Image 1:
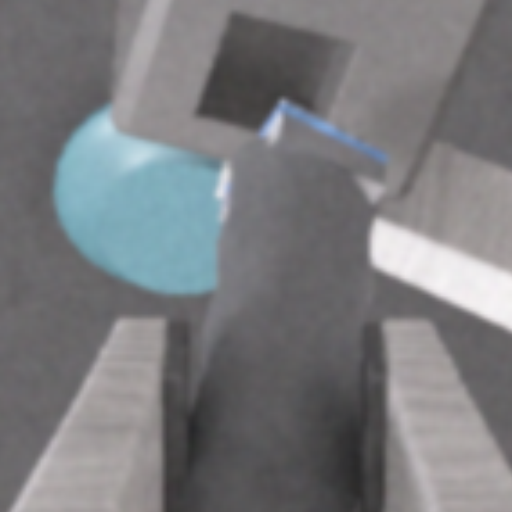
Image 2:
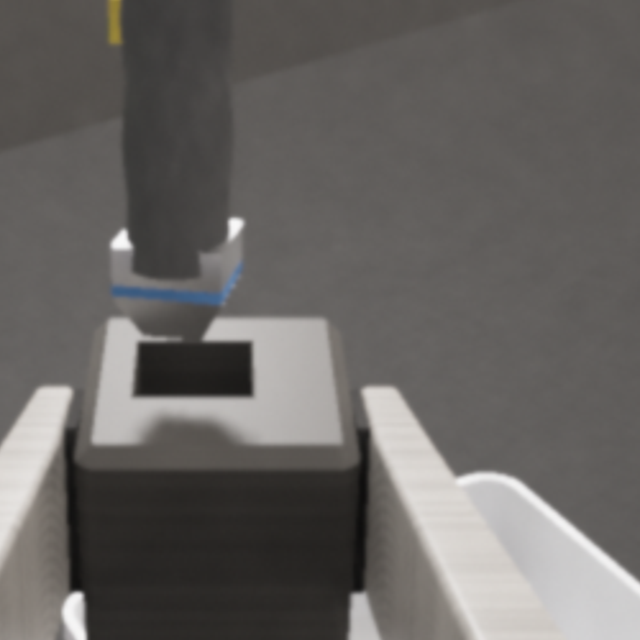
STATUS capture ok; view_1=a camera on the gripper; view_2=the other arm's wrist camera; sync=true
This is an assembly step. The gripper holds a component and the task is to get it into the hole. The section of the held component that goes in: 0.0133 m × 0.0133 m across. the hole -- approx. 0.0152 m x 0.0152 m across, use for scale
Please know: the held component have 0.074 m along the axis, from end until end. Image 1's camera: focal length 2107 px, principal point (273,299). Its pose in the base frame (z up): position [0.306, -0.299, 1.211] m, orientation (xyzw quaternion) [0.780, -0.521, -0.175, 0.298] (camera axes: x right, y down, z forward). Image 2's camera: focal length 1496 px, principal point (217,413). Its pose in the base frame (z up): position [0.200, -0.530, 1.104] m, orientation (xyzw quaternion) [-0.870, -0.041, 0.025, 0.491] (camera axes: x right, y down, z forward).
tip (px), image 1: (308,142)
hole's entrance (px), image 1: (275,81)
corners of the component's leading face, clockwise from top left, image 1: (296,104), (352,133), (320,178), (264,150)
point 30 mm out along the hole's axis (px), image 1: (281,240)
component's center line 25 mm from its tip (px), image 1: (294,272)
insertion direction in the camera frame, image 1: [-0.02, -0.64, 0.77]
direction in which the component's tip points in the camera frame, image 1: [0.07, -0.61, 0.79]
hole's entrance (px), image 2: (193,368)
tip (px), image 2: (178,328)
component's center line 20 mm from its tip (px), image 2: (178,172)
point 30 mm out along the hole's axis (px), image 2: (192,148)
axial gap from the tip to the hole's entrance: 8 mm
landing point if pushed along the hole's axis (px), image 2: (179,384)
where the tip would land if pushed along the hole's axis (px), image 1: (306,102)

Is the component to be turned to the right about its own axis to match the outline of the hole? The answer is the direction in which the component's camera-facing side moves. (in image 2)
yes

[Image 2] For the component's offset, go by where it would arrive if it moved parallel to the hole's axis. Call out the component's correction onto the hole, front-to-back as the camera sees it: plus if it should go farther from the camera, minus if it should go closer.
+4 mm

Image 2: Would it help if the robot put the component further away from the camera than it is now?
Yes

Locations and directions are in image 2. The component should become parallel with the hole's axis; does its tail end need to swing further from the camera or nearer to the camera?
nearer

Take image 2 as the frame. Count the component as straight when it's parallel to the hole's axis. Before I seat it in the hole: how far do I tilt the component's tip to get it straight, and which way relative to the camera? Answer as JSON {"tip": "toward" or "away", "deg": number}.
{"tip": "away", "deg": 5}

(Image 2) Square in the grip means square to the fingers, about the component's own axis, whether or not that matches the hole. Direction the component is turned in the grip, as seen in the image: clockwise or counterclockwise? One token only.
clockwise

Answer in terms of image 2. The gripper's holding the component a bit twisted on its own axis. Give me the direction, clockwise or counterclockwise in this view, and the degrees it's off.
Clockwise, 29°
